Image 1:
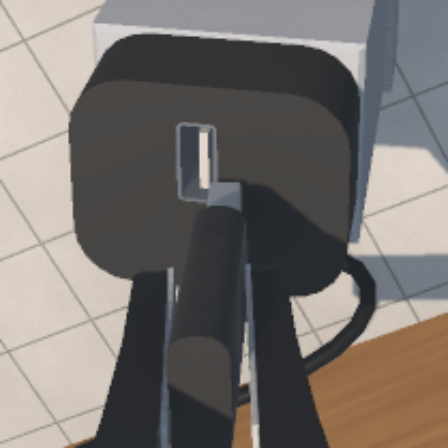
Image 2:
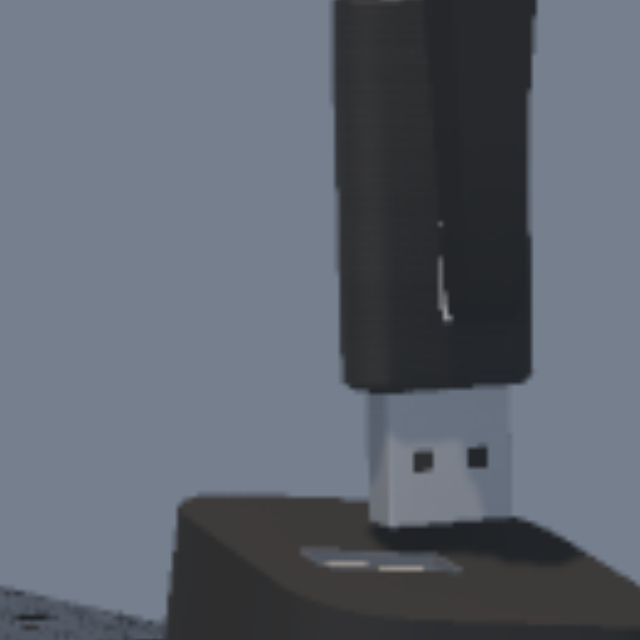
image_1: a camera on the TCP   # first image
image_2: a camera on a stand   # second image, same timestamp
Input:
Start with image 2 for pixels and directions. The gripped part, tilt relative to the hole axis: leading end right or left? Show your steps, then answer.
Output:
Leading end at (441, 520)
30 mm back along its center line: (433, 175)
If it were straight, that would be at (485, 181)
The difference has a component of 53.0 px left
At about 11.66 px/mm, that's 53.0 / 11.66 = 4.5 mm
Its tail end leans asin(4.5 / 30) = 9° that way, so its leading end points right
=> right

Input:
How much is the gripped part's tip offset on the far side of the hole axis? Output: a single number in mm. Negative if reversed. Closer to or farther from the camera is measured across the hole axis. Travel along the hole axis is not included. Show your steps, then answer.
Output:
Image 2: leading end at (441, 520), hole at (381, 560)
Image 1: leading end at (226, 218), hole at (197, 163)
Let g be the gap along the axis, d the offset away from image 2's camera, and s the offset to the right in image 2
s ≈ 4.7 mm
In image 2 it looks 4.3 mm out along the axis: 0.97 g + 0.22 d = 4.3
In image 1 it looks 7.1 mm across the axis (right is positive): 0.99 d - 0.1 s = 7.1
Solving: g = 2.7 mm, d = 7.6 mm
=> 7.6

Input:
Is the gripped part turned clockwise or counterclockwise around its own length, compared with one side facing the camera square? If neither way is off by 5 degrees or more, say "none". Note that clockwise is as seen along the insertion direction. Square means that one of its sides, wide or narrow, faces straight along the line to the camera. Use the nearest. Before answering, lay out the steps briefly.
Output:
Across its leading end, its midline runs from (379, 525) to (502, 514)
Square to the camera, that would run from (372, 520) to (509, 519)
So it's rolled about 25° counterclockwise
=> counterclockwise

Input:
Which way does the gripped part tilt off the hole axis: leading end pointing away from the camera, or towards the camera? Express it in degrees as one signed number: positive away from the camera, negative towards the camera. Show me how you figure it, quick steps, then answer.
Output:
If it were straight, the gripped part would be seen about 78° from end-on
It's seen about 81° from end-on
Its tail end leans 81 - 78 = 3° away from the camera, so its leading end points towards the camera
=> -3

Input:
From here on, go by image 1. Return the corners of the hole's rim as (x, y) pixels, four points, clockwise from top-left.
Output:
(179, 125), (213, 128), (214, 200), (181, 197)

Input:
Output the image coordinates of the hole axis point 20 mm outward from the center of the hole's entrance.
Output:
(167, 241)

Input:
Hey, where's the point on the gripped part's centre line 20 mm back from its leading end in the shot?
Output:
(216, 288)

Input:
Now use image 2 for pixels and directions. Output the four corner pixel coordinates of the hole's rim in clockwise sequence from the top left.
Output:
(303, 550), (436, 556), (458, 571), (324, 565)

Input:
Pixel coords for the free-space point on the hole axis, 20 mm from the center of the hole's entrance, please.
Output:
(410, 333)

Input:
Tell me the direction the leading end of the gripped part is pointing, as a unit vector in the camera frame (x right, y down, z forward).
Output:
[0.00, 0.96, 0.27]

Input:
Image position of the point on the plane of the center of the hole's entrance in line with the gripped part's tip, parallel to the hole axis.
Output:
(437, 549)

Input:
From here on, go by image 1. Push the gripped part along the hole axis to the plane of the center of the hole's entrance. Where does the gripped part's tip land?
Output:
(230, 208)
